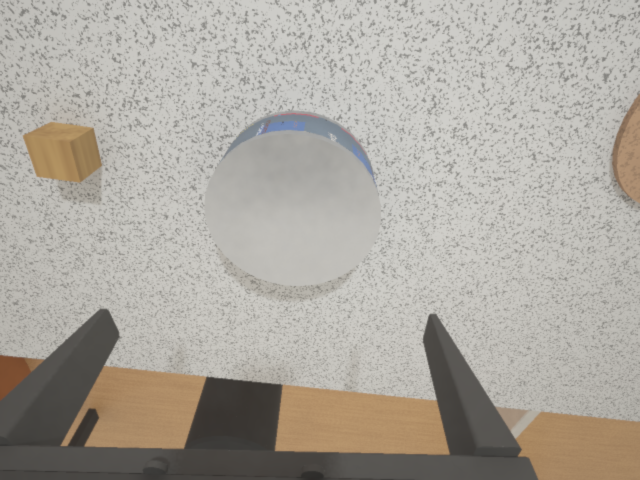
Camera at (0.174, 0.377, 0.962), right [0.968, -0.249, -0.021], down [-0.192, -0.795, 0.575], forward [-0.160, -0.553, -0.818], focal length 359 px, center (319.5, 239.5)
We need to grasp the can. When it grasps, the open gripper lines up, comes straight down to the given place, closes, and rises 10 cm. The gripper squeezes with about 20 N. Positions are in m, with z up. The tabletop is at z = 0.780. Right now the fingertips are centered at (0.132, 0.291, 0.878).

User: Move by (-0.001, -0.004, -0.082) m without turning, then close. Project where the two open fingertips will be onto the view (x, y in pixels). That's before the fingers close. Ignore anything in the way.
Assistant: (190, 211) and (390, 213)

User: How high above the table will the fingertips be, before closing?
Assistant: 0.017 m

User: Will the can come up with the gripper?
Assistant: Yes
